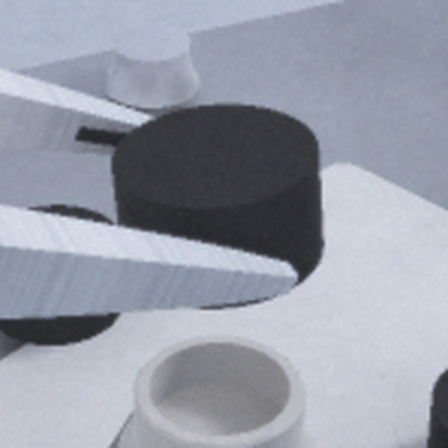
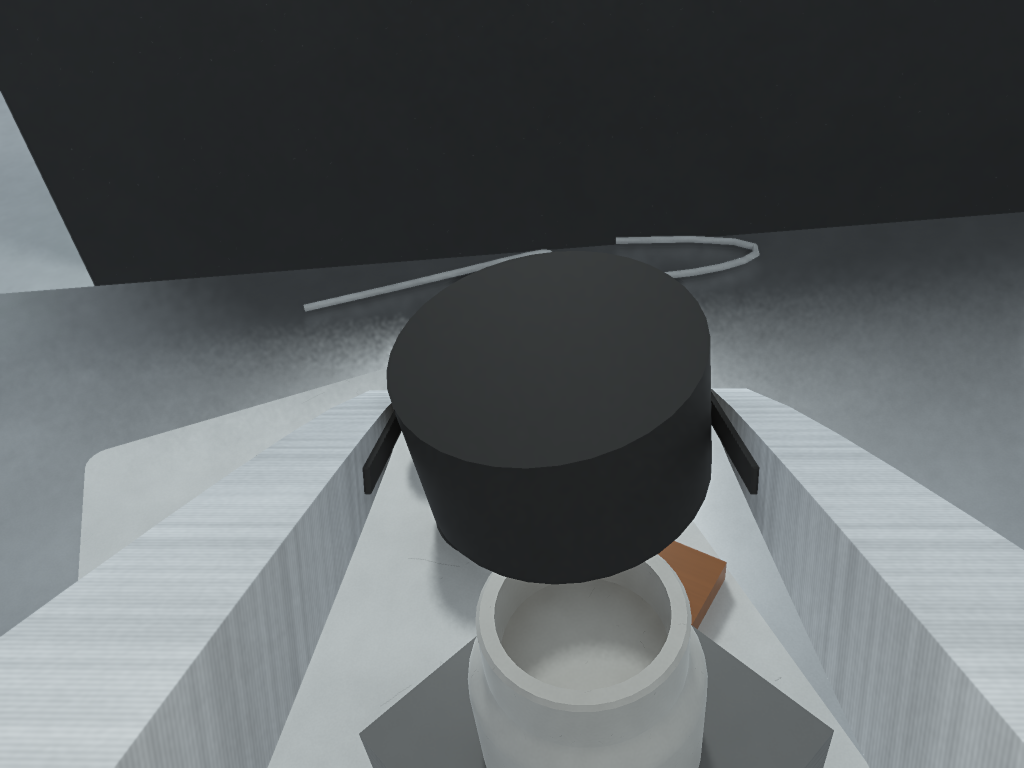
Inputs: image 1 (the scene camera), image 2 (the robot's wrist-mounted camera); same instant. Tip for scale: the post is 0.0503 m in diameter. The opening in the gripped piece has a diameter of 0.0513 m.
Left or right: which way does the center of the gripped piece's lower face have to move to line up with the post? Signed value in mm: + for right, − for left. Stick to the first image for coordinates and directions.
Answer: -0.1

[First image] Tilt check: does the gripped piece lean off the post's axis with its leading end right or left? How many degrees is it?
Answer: right, 5 degrees

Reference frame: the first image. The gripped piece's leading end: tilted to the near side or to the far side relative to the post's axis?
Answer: near side

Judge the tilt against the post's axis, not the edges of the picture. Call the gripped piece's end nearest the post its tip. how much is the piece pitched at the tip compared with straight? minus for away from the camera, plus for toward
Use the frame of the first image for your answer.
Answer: +2°

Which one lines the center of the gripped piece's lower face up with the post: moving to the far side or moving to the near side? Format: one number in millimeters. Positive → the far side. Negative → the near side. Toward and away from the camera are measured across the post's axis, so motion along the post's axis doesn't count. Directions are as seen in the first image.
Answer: -1.2

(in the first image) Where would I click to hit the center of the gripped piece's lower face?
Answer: [223, 250]

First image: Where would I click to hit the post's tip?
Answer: [219, 387]

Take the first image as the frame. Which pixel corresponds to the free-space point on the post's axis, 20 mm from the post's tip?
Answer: [220, 332]

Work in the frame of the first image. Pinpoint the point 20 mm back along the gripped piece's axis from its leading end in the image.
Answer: [218, 188]

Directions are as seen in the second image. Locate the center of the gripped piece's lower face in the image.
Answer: [566, 463]

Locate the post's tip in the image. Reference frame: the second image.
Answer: [581, 609]

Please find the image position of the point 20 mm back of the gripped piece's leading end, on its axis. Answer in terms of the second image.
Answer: [552, 391]

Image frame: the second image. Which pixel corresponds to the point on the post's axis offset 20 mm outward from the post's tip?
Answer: [578, 554]

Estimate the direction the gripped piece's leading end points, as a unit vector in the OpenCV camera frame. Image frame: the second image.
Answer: [0.17, 0.72, 0.67]

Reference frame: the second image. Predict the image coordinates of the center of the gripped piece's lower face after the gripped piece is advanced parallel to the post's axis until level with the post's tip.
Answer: [577, 607]

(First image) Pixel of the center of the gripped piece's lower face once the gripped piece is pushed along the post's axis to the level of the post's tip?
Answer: [220, 384]
